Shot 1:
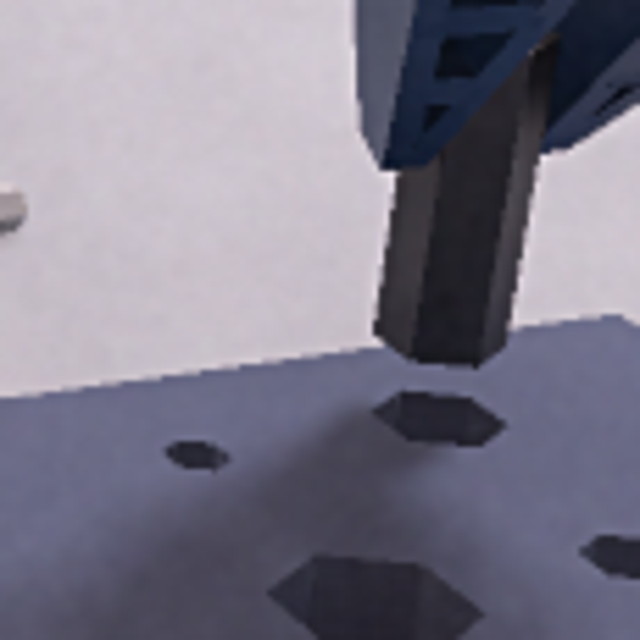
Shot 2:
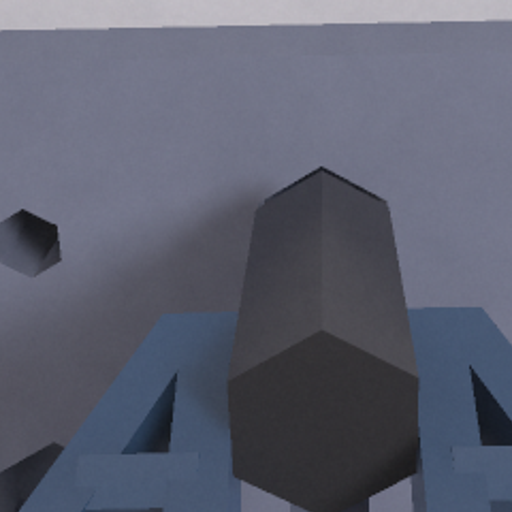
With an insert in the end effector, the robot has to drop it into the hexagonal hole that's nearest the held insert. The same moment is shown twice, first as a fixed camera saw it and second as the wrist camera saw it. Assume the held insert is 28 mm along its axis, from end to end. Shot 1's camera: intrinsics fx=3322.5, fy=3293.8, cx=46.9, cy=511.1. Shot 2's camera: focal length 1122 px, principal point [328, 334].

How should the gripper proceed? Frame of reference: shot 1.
Move the insert 1.1 mm right and 1.3 mm toward the camera. Then slide it straight in.
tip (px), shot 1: [439, 340]
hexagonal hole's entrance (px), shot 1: [439, 418]
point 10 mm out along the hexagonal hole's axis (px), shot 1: [457, 309]
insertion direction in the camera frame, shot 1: [-0.09, 0.89, 0.45]
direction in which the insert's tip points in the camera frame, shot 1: [-0.09, 0.88, 0.46]
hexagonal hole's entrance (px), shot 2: [323, 237]
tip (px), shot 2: [323, 244]
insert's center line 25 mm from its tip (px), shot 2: [323, 405]
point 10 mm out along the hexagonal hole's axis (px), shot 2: [324, 283]
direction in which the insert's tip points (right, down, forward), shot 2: [-0.01, -0.42, 0.91]
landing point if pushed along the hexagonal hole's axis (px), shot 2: [322, 217]
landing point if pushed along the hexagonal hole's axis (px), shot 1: [427, 410]
